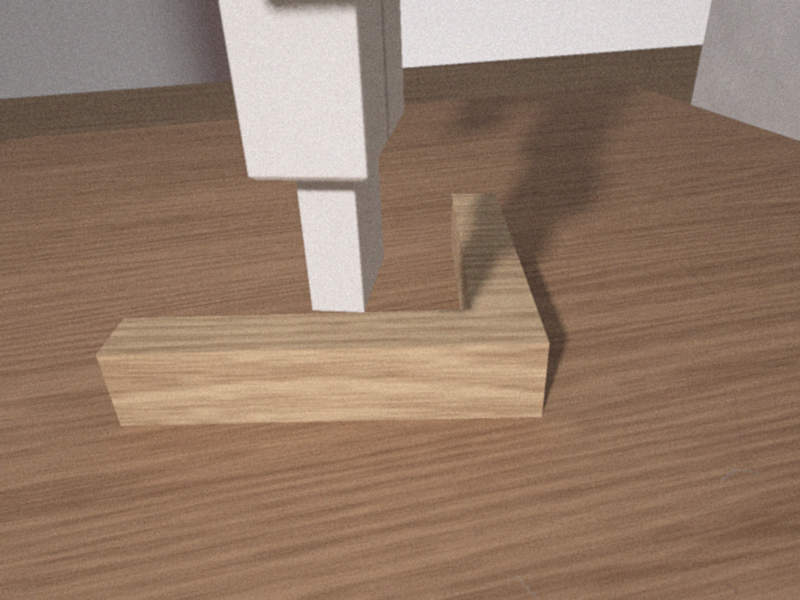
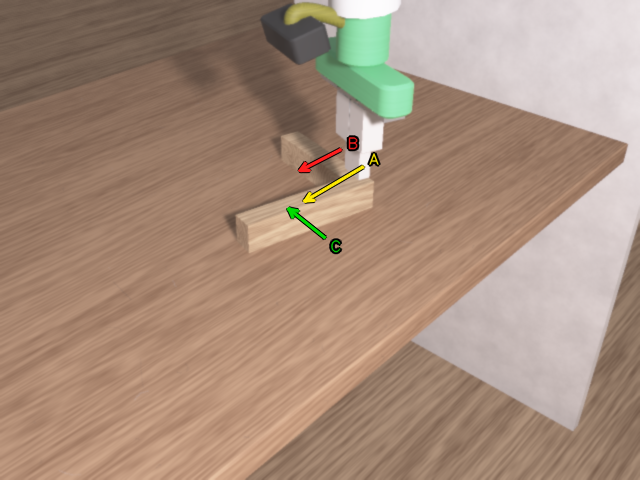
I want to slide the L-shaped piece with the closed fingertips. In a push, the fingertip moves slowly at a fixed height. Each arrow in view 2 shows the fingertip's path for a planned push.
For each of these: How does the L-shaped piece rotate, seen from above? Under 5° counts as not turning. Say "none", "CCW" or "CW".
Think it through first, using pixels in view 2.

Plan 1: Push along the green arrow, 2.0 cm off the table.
Center of mass: [312, 190]
Path: [324, 237] to [288, 209]
Looking along the push, its line passes 4.7 cm left of the center of mass.
Pushing on the left turns it clockwise.
Answer: CW
